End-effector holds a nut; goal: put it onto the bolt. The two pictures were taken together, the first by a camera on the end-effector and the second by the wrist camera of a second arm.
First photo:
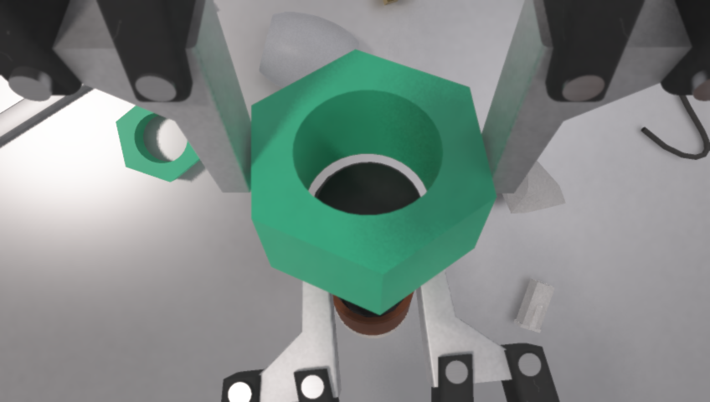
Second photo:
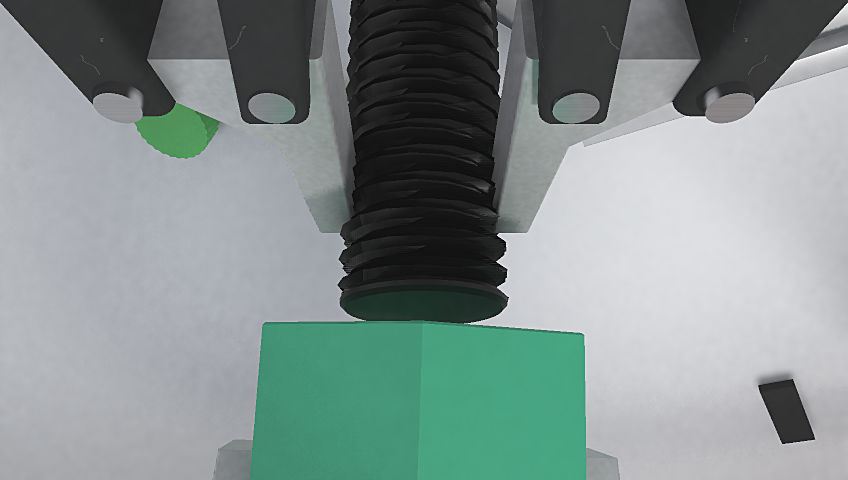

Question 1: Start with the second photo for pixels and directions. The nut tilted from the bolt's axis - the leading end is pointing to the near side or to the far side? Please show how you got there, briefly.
Leading end at (423, 332)
10 mm back along its center line: (420, 408)
If it were straight, that would be at (423, 408)
The difference has a component of 0.8 px to the far side
At about 0.6 px/mm, that's 0.8 / 0.6 = 1.3 mm
Its tail end leans asin(1.3 / 10) = 7° that way, so its leading end points to the near side
So: near side
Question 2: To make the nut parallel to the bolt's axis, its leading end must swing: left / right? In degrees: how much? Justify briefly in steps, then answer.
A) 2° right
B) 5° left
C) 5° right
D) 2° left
Leading end at (423, 332)
10 mm back along its center line: (420, 408)
If it were straight, that would be at (423, 408)
The difference has a component of 2.6 px left
At about 7.57 px/mm, that's 2.6 / 7.57 = 0.3 mm
Its tail end leans asin(0.3 / 10) = 2° that way, so its leading end points right
So: D
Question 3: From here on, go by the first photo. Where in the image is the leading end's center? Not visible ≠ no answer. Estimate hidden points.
(367, 206)
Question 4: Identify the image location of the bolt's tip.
(367, 211)
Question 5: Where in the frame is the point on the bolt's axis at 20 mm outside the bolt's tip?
(365, 172)
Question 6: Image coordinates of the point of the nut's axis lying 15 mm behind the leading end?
(367, 166)
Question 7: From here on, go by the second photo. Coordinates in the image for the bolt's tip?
(423, 310)
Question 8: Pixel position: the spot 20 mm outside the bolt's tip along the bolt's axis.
(423, 464)
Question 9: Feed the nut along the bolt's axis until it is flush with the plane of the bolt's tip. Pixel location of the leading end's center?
(423, 310)
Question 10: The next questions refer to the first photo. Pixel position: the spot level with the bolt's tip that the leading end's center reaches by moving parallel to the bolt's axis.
(367, 211)
